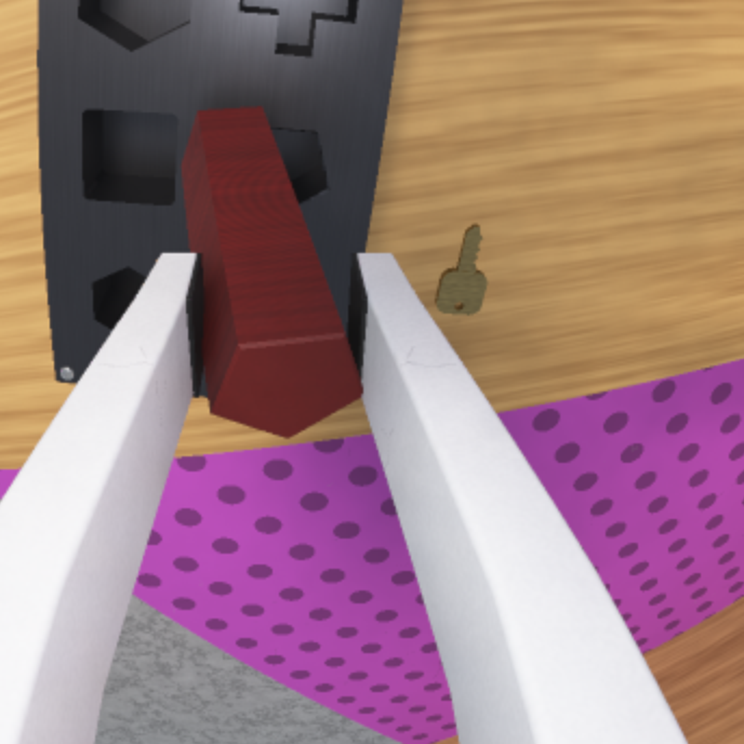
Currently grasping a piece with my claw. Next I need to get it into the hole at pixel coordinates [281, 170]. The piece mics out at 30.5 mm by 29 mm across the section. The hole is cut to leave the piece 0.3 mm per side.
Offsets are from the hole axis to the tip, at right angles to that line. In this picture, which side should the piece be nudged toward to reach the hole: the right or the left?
It should be nudged toward the right.
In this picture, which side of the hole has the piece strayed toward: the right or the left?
It has strayed toward the left.
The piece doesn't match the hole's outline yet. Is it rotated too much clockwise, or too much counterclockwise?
It's rotated too much counterclockwise.
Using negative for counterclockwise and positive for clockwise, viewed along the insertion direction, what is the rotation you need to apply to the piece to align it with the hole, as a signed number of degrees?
+5°
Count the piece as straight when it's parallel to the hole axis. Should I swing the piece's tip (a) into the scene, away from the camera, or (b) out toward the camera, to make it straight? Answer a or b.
a
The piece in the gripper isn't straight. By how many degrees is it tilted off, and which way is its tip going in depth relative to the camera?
11°, tip toward the camera
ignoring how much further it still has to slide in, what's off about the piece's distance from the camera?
it's too close
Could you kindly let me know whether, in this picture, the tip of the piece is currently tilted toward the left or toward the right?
The tip is tilted toward the left.
